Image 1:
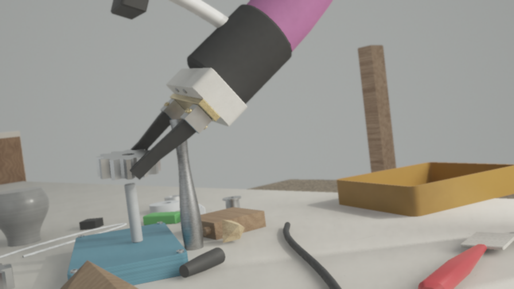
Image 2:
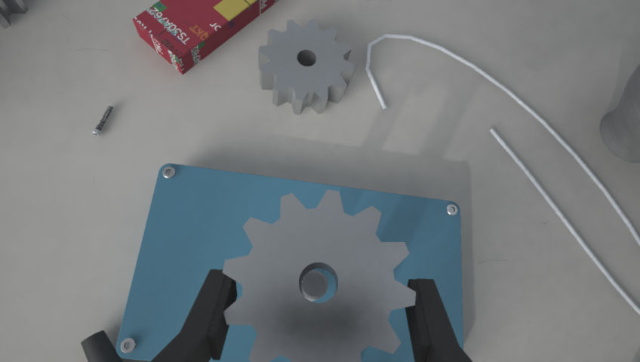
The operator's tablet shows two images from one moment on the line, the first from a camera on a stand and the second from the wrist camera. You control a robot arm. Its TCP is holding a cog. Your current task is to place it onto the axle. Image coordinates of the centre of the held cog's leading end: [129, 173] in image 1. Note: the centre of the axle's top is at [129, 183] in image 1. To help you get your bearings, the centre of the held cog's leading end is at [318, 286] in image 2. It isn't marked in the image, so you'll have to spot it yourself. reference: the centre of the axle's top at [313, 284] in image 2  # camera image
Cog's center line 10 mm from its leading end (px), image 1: [128, 162]
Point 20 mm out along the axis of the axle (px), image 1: [127, 162]
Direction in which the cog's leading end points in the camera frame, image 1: [0.05, 0.99, 0.16]
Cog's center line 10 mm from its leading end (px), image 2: [318, 284]
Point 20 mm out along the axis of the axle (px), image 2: [321, 278]
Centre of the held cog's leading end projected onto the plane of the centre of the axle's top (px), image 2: [315, 288]
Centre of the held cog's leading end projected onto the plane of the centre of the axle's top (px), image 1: [131, 183]
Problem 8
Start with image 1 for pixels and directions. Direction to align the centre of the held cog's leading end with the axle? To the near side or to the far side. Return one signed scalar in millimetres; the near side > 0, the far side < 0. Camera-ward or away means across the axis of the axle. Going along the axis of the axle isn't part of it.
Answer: 1
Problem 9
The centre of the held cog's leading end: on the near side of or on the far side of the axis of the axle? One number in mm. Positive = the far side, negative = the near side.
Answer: 1
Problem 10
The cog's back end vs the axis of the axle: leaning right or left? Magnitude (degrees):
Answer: 2 degrees right
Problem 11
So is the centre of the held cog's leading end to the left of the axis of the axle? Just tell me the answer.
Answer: No
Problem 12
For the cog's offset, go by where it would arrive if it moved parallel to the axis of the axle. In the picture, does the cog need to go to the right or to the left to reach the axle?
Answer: It needs to go to the left.
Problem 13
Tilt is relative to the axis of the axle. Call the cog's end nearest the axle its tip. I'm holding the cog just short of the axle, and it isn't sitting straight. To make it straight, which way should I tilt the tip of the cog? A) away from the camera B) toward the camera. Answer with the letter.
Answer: B
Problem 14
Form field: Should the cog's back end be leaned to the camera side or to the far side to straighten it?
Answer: The back end should be leaned 7° to the far side.
